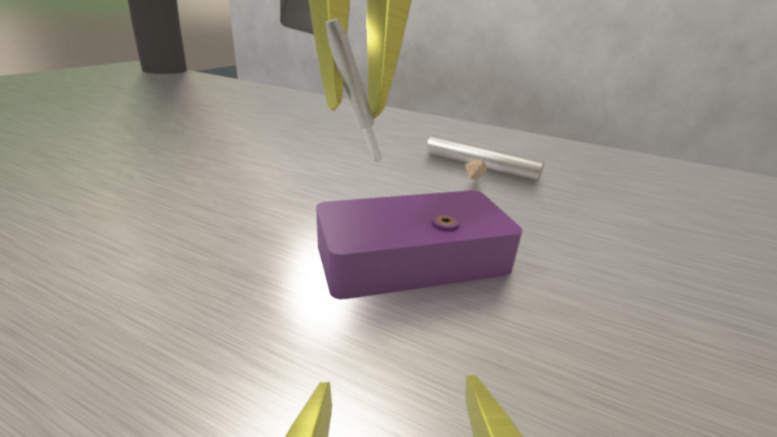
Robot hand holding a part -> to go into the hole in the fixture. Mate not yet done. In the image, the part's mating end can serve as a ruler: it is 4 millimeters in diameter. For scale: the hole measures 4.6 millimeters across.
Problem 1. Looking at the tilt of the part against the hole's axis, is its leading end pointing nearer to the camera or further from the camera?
Further
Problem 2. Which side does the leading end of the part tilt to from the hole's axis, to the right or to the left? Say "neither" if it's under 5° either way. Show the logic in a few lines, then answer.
Leading end at [378, 160]
50 mm back along its center line: [340, 47]
If it were straight, that would be at [384, 39]
The difference has a component of 39.8 px to the left
At about 2.6 px/mm, that's 39.8 / 2.6 = 15.3 mm
Its rear end leans asin(15.3 / 50) = 18° that way, so its leading end points to the right
So: Right
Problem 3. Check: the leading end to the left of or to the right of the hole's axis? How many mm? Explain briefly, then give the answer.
Leading end at [378, 160], hole at [445, 220]
Gap along the axis ≈ 28.6 mm
Pushed straight in, it lands at [375, 216]
Its miss has a component of 70.3 px to the left
Scale that way ≈ 2.07 px/mm
Offset = 70.3 / 2.07 = 34.0 mm
So: Left, 34.0 mm
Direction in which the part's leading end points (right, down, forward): [0.26, 0.77, 0.59]
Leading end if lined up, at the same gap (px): [453, 165]
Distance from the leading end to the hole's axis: 34.2 mm
